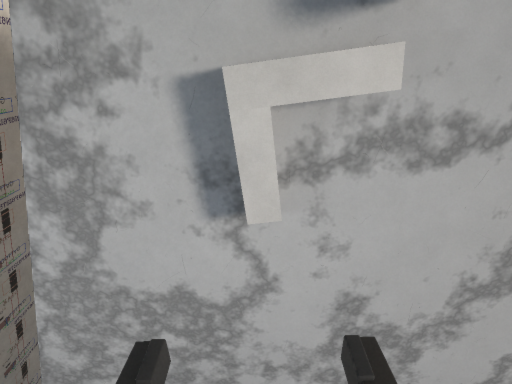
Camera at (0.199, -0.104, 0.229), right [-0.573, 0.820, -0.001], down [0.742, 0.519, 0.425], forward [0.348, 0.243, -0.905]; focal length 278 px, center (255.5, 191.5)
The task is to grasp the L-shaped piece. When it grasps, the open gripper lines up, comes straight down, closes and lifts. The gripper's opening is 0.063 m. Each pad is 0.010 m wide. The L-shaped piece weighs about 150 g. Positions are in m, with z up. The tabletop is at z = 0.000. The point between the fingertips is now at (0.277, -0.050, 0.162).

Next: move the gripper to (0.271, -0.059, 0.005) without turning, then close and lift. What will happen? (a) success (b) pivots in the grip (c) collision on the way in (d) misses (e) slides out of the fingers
a

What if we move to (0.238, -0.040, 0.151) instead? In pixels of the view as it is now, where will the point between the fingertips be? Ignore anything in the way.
(339, 272)

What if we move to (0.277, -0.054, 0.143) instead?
(246, 304)
